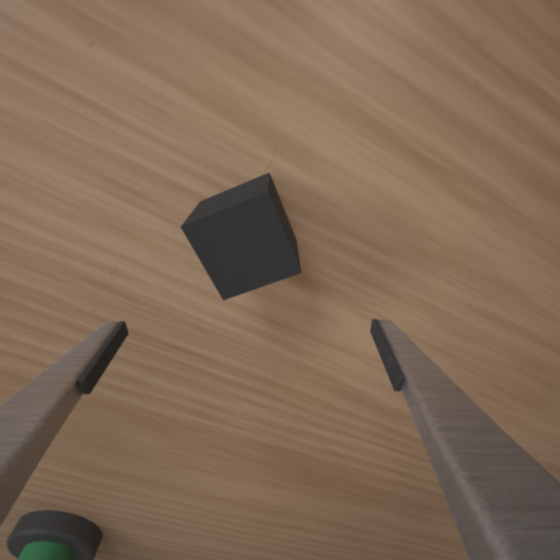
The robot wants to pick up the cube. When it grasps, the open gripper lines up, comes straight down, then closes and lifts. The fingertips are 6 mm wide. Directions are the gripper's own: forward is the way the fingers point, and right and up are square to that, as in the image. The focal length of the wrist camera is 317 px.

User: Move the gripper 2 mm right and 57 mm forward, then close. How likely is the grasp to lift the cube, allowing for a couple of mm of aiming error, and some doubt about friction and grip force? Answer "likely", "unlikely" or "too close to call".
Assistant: likely

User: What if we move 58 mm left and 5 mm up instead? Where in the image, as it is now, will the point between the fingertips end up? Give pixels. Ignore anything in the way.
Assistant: [76, 314]

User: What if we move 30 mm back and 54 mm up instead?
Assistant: [221, 184]

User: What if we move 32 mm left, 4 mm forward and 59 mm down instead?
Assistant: [185, 425]

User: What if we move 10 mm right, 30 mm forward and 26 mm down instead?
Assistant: [278, 331]
